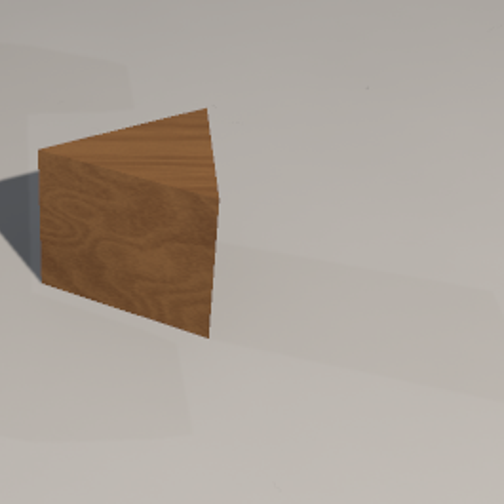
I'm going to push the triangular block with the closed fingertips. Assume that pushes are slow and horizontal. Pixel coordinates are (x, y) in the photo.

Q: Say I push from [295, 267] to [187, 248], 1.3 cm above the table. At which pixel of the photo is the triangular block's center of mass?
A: [151, 220]

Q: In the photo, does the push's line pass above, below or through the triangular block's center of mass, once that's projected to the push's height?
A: Through it

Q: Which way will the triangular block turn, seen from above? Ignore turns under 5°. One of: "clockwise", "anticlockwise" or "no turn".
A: no turn
